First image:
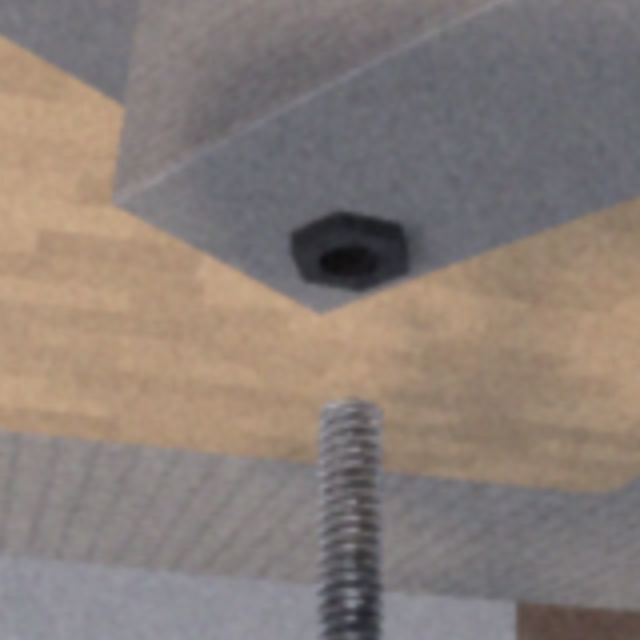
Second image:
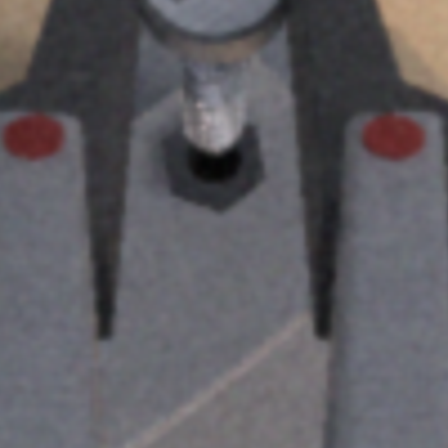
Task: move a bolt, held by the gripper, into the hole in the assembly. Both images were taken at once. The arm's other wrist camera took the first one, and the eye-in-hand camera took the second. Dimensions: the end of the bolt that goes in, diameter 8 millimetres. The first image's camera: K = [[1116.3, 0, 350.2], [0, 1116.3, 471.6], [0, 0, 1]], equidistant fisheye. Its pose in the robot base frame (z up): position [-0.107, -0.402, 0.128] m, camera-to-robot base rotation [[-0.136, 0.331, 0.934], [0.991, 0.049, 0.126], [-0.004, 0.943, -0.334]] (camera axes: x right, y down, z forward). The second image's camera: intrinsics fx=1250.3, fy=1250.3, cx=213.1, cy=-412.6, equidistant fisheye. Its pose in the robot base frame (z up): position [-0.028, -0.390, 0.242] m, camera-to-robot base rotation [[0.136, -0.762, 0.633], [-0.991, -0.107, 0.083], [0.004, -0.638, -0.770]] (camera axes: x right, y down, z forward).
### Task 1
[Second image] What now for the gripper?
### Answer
It's lined up and straight, so guide it straight in.
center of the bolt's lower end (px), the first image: (350, 410)
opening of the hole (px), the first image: (350, 262)
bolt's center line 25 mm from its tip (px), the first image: (350, 614)
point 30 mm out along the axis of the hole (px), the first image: (349, 484)
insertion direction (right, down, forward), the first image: [0.00, -0.94, 0.33]
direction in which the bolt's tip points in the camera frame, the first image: [0.00, -0.94, 0.33]
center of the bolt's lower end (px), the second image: (213, 123)
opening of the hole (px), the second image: (213, 158)
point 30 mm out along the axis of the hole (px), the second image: (214, 104)
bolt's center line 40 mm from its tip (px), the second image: (213, 24)
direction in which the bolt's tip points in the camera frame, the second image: [0.00, 0.64, 0.77]
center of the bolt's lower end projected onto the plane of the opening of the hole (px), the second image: (212, 158)
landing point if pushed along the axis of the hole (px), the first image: (351, 262)
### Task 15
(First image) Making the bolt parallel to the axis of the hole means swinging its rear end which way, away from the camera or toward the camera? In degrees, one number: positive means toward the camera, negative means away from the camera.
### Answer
0
